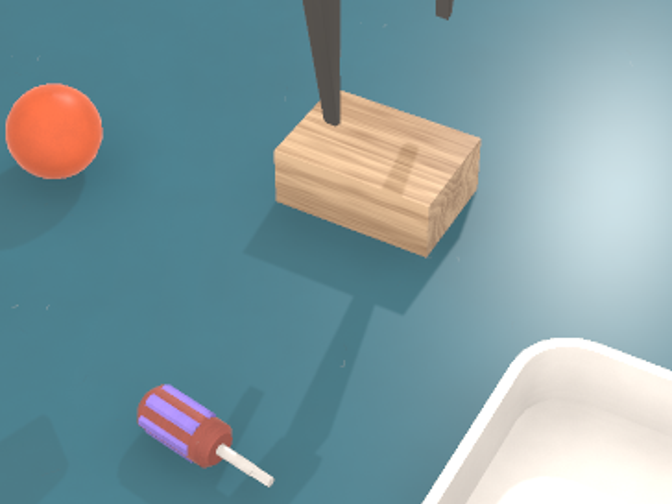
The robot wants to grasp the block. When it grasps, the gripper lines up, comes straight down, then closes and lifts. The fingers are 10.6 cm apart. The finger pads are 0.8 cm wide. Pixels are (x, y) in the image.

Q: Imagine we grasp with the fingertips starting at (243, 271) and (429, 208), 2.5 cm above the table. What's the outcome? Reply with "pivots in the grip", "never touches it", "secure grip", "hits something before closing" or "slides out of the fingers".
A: hits something before closing
